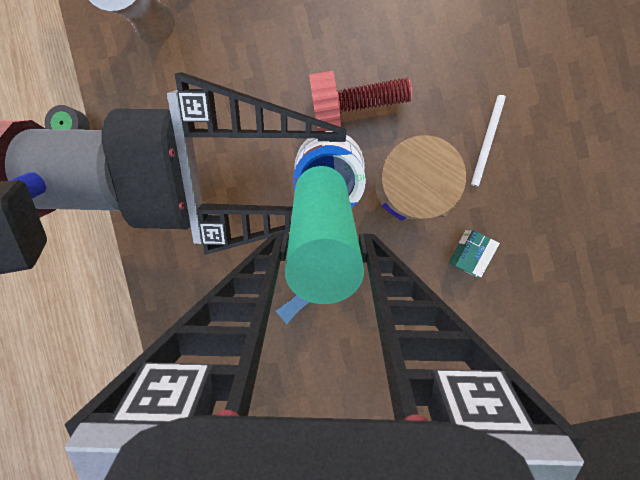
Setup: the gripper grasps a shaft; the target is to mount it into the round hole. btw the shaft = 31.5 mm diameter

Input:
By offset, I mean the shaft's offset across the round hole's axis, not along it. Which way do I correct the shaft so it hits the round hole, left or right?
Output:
right

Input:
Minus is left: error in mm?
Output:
-5 mm

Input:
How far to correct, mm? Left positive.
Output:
-5 mm

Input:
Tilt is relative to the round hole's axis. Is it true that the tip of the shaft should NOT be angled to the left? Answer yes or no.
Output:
yes

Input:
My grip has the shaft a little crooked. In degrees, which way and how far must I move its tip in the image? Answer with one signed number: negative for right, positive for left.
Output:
-3°

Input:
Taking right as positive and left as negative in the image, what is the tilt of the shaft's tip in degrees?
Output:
-3°

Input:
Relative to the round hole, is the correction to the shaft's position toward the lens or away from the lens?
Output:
Toward the lens

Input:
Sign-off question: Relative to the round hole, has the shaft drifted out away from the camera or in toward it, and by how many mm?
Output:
Out away from the camera, 5 mm
